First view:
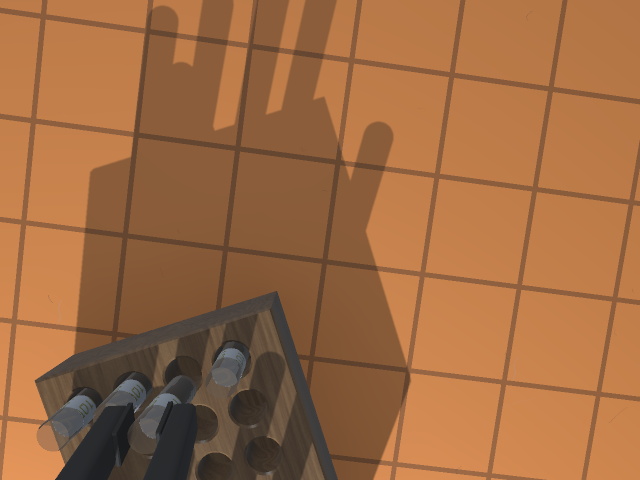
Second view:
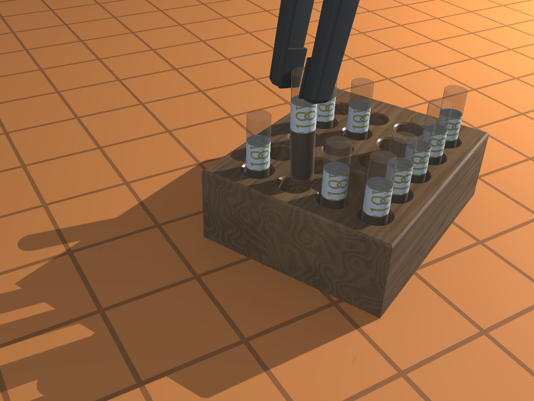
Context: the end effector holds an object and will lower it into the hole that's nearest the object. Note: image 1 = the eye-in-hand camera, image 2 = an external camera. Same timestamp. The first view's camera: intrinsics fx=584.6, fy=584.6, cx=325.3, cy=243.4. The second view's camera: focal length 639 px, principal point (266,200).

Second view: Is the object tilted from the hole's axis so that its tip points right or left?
right

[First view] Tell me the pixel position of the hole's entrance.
(183,375)

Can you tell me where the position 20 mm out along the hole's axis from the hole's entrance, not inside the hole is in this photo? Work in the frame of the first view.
(168,396)

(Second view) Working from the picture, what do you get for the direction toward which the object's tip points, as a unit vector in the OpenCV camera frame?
[0.01, 0.81, 0.59]

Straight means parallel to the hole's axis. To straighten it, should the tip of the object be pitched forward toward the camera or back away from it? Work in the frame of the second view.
The tip should be pitched forward toward the camera.

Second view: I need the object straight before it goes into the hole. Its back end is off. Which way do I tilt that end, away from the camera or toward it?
Away from the camera.

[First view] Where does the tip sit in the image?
(182,388)

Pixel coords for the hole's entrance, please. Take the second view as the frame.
(294,183)

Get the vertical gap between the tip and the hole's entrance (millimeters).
1.6 mm

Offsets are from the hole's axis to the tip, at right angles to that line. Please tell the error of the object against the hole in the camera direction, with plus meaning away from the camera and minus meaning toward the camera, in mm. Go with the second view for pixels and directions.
+2.7 mm

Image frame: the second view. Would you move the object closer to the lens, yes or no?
Yes

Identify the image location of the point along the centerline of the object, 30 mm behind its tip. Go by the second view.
(303,105)

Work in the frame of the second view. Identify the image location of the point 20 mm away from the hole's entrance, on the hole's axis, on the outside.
(297,136)

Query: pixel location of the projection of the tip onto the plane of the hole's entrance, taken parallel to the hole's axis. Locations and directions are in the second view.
(301,180)

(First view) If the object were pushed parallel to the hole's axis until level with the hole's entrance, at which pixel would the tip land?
(184,386)

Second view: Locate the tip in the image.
(301,176)

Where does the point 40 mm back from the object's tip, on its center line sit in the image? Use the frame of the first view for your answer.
(148,432)

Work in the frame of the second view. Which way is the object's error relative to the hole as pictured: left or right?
Right

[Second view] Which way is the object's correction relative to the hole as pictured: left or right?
Left
